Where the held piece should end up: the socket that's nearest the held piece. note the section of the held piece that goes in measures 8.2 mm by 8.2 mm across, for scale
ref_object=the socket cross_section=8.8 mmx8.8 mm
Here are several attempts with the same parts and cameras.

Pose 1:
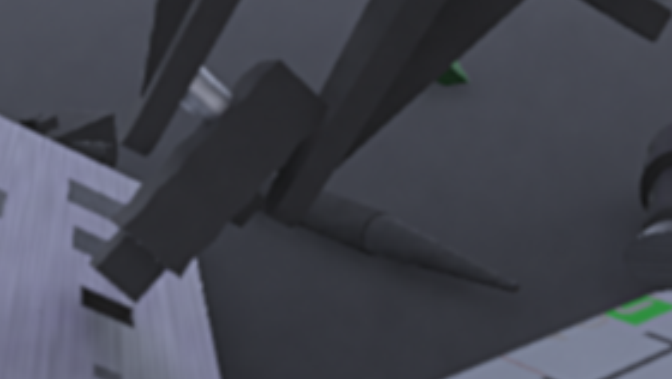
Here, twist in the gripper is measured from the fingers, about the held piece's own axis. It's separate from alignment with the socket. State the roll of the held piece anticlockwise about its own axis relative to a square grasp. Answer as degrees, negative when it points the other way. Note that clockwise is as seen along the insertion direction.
0.3
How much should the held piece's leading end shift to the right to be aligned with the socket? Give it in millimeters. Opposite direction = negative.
1.1
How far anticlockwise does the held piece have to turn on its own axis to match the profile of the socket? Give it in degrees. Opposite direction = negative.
1.8
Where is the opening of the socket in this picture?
[107, 306]

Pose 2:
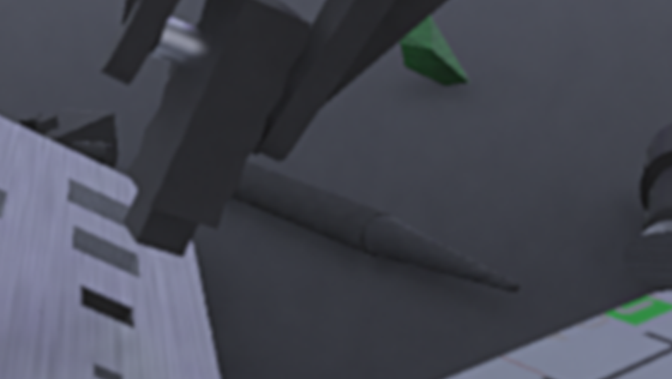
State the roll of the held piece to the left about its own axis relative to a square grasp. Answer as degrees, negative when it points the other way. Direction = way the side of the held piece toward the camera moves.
-13.2
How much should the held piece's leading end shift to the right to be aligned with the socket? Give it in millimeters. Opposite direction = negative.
-1.1
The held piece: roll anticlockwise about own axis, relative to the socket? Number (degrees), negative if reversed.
13.2
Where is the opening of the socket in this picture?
[107, 306]

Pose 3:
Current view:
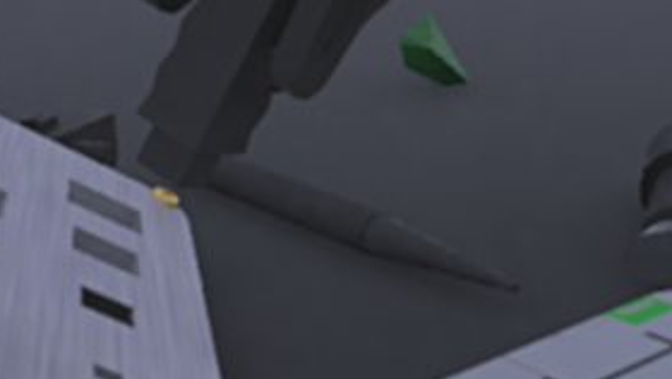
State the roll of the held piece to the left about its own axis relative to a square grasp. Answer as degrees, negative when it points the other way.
0.0
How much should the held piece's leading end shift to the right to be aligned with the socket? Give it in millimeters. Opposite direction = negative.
1.3
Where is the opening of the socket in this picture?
[107, 306]

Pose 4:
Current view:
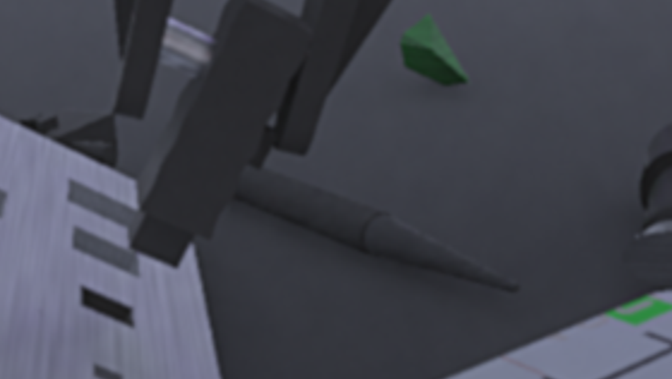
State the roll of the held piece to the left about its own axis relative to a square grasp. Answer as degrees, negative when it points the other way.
-0.3
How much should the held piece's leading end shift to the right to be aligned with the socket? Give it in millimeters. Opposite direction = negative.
-1.7
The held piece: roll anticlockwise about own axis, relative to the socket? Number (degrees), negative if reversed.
-0.3
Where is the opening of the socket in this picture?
[107, 306]

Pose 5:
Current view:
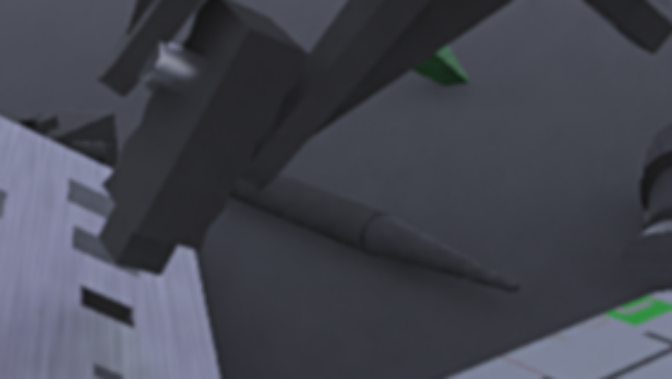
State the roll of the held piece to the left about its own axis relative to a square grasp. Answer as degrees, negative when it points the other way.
-22.7
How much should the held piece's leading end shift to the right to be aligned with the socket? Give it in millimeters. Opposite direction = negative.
0.8
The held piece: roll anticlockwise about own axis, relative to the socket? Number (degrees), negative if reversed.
22.3
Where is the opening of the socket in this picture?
[107, 306]

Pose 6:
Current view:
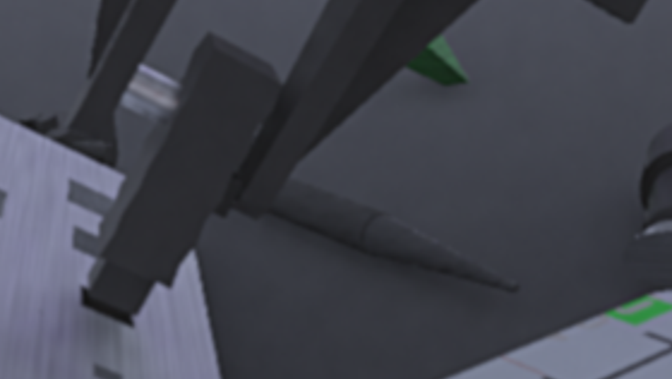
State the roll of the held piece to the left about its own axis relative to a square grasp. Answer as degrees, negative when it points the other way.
0.0
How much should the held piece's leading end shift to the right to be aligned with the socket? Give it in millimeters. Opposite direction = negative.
0.2
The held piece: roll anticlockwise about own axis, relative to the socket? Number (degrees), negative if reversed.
0.0
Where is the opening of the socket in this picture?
[107, 306]

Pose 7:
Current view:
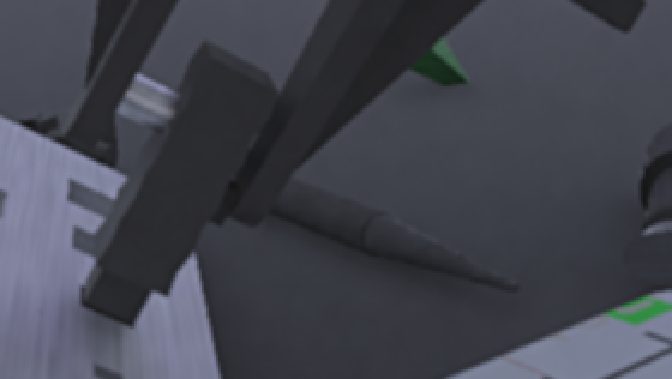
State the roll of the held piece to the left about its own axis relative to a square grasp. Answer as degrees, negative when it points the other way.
0.0
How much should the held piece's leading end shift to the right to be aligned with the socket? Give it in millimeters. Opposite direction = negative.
0.0
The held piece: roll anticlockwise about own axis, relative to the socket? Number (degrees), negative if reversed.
0.0
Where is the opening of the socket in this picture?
[107, 306]

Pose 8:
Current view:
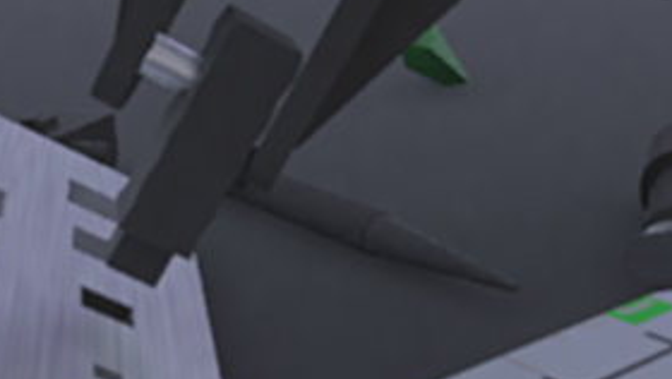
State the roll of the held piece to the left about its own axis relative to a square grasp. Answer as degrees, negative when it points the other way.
-13.6
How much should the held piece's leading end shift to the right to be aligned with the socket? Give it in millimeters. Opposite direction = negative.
-0.1
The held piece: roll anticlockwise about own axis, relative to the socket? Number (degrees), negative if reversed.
0.0
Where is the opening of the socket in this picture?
[107, 306]
